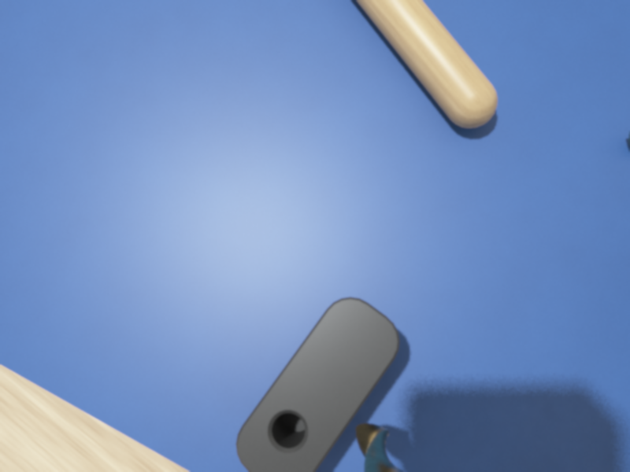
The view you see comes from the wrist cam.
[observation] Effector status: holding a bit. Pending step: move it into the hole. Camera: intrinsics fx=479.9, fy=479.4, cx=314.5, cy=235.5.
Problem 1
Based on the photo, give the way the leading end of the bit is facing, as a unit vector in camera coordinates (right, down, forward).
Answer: [0.00, 0.00, 1.00]

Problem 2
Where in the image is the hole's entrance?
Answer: [287, 431]

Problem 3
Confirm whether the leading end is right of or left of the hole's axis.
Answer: right

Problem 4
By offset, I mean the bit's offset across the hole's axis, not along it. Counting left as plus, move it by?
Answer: 23.3 mm

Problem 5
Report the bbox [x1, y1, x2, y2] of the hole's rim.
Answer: [271, 413, 304, 449]

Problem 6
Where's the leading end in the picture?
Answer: [371, 431]

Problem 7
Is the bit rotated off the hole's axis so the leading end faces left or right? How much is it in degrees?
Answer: 5° left

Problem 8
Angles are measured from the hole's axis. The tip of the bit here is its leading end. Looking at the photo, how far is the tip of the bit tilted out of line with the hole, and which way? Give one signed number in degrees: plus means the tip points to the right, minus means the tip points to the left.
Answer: -5°

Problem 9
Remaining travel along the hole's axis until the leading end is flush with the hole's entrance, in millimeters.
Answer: Hard to tell when looking along the axis: roughly 0 to 11 mm. A side view would help.

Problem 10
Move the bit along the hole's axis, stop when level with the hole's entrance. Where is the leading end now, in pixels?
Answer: [371, 427]

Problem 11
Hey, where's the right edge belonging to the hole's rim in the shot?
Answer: [304, 431]

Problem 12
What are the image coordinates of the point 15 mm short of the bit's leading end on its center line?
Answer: [379, 456]

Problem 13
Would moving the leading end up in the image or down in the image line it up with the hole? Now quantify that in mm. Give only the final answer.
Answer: 1.4 mm down

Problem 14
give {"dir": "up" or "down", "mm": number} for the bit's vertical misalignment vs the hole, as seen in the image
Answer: {"dir": "up", "mm": 1.4}

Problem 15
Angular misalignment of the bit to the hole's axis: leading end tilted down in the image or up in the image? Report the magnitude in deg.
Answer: 10° up

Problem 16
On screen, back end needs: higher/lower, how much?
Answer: Higher, 10°

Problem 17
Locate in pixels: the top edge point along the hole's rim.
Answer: [288, 413]
